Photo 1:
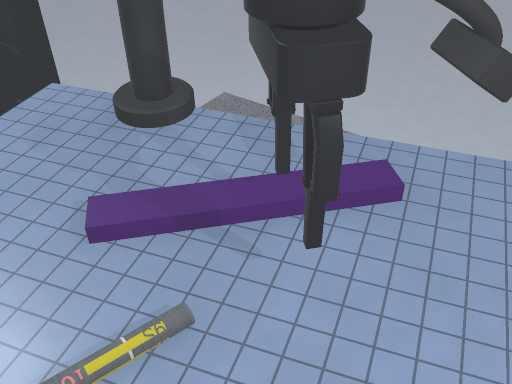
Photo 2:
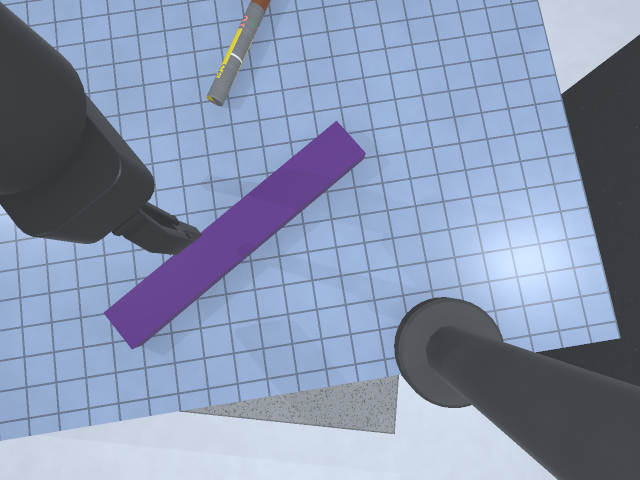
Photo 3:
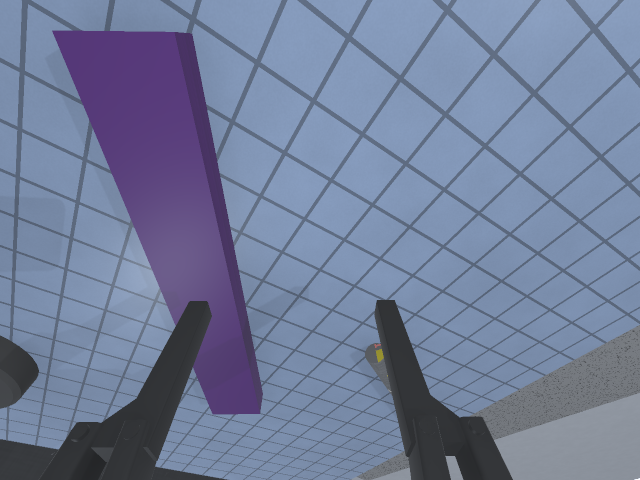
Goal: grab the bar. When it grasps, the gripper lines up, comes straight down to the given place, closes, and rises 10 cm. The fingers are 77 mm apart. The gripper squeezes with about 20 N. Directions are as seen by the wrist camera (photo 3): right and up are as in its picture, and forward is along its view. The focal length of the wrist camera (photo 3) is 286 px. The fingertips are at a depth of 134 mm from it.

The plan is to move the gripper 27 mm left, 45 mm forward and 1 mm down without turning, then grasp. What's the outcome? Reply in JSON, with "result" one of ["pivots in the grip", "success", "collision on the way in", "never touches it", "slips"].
{"result": "collision on the way in"}

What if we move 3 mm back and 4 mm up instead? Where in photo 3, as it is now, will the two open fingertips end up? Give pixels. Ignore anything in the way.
(207, 300) and (376, 299)
